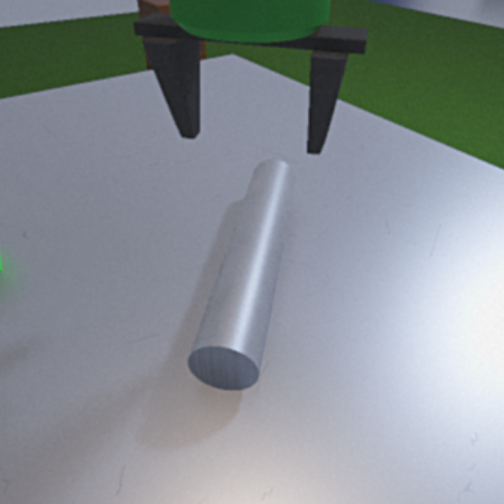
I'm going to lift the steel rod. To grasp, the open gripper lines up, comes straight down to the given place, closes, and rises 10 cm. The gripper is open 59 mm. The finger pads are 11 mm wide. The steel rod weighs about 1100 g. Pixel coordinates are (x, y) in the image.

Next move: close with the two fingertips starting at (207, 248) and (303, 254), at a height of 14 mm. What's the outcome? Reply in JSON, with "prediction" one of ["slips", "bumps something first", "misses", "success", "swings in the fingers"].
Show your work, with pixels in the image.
Way in: clear.
The fingers overlap it by 19 mm from their tips.
Width at the pads: 33 mm
Once gripped, the pads press on it head-on.
Weight: about 1100 g
Center of mass: (255, 248), 0 mm horizontally from the middle of where it's gripped
The pads can hold that.
Answer: {"prediction": "success"}
